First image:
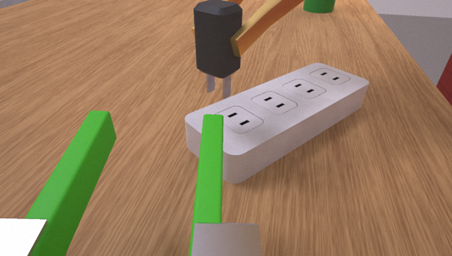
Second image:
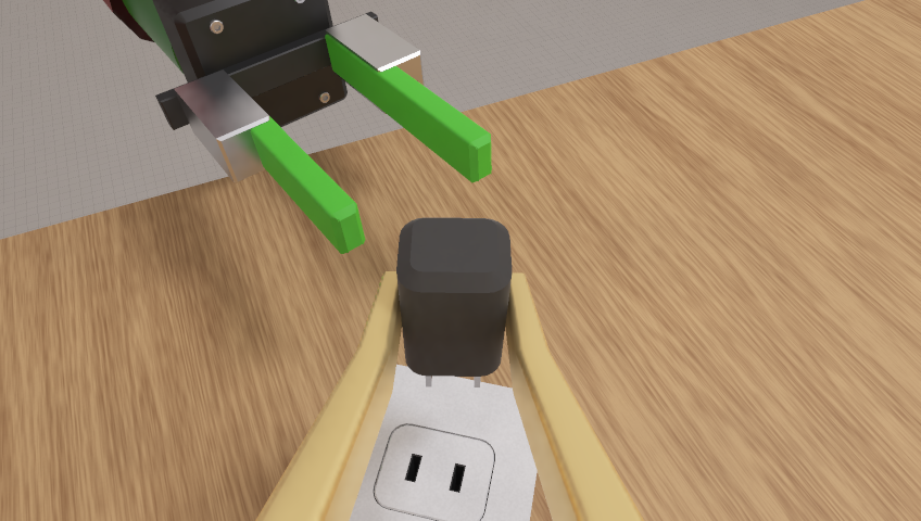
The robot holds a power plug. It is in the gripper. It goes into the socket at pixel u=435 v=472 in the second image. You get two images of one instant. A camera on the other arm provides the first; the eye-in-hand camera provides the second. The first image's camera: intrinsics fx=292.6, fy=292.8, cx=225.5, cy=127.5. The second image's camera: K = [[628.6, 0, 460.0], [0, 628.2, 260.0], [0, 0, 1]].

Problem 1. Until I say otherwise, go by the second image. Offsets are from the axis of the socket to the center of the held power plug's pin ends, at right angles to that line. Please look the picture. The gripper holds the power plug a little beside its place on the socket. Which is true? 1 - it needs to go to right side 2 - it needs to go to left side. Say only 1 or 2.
2

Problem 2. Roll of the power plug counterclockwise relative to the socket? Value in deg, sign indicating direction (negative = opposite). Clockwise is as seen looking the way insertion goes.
12

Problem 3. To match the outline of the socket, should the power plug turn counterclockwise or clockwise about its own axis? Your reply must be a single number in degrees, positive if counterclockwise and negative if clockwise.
-12

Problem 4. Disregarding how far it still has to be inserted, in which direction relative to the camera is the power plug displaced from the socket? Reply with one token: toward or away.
away

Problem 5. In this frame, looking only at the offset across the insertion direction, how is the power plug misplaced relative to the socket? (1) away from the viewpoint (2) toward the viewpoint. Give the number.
1

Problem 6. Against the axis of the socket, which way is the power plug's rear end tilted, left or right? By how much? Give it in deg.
0°
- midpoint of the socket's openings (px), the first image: (238, 118)
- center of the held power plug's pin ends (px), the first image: (218, 94)
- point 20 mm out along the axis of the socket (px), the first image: (239, 93)
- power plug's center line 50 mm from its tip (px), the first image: (217, 11)
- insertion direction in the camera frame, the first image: [-0.01, 0.82, 0.57]
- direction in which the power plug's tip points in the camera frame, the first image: [-0.01, 0.82, 0.57]
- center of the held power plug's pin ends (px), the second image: (453, 377)
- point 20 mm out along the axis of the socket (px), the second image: (434, 443)
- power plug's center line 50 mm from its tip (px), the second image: (454, 257)
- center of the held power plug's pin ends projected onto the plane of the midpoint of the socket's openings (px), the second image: (452, 418)
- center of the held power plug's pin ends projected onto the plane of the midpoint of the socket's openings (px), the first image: (218, 126)
